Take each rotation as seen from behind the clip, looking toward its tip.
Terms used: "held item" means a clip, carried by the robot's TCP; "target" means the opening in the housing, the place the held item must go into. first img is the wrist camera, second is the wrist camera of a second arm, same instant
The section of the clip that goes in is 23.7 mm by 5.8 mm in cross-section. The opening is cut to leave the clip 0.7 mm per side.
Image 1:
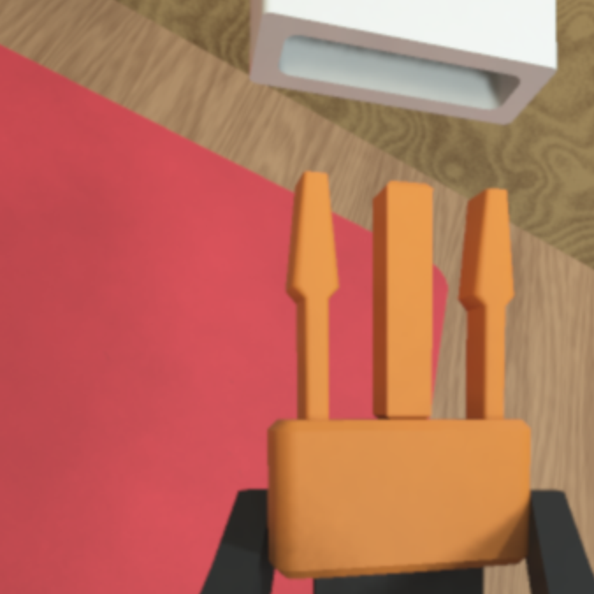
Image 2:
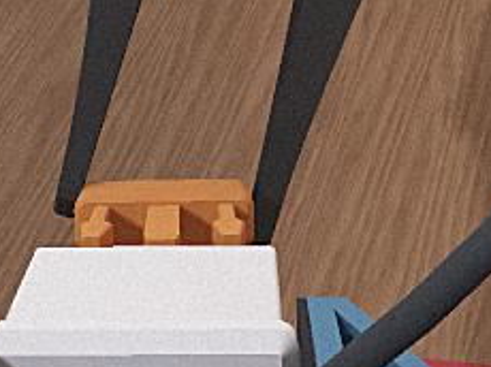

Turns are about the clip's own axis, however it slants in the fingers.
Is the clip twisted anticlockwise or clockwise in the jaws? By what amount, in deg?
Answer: 17° clockwise
